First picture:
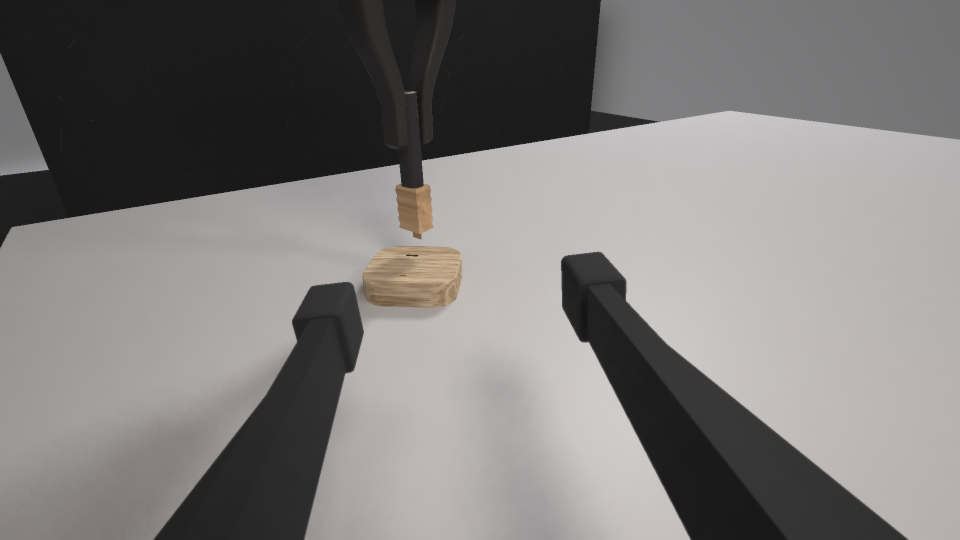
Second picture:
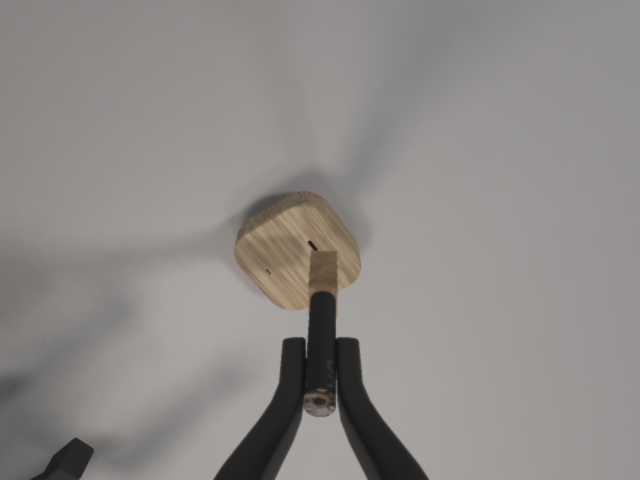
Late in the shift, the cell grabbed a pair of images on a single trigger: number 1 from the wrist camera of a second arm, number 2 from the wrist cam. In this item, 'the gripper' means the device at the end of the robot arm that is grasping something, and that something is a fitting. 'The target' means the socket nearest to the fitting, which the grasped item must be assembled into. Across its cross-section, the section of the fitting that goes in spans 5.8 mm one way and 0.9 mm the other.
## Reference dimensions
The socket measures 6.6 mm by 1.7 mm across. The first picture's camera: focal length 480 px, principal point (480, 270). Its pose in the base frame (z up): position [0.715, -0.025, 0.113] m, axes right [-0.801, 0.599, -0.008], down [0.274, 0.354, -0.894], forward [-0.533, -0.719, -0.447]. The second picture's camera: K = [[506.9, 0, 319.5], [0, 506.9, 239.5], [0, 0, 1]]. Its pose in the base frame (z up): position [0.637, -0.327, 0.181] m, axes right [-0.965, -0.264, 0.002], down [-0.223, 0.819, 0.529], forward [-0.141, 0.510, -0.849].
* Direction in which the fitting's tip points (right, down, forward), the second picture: [0.02, -0.53, 0.85]
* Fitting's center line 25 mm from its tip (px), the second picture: (323, 299)
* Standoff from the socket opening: 8.2 mm
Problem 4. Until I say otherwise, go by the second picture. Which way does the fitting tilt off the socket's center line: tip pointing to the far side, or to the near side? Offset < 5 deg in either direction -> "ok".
ok
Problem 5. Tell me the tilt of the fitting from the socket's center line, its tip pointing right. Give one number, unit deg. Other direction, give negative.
1
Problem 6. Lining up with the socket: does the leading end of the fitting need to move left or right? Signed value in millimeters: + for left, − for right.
4.4
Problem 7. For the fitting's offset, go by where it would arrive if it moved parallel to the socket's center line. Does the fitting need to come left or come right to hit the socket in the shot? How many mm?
Left, 4.4 mm
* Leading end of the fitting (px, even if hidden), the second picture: (324, 258)
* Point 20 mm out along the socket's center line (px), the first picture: (409, 218)
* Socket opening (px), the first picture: (412, 255)
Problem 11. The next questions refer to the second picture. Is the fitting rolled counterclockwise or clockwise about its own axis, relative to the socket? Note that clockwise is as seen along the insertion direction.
Clockwise
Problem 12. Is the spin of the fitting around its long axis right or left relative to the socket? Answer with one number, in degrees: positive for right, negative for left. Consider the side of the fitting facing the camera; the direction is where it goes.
33
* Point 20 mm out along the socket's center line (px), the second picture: (312, 276)
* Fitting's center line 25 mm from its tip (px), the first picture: (413, 190)
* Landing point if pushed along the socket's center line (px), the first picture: (418, 252)
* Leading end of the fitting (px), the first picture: (417, 237)
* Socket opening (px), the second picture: (313, 246)
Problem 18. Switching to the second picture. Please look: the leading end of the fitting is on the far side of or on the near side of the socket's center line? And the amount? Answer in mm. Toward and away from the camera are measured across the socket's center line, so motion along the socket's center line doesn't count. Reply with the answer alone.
0.1 mm to the far side
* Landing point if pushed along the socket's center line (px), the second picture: (324, 246)
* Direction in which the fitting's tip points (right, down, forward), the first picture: [0.02, 0.88, 0.47]
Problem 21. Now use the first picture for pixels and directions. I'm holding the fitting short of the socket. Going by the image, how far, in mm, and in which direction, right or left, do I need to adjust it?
3.3 mm, left
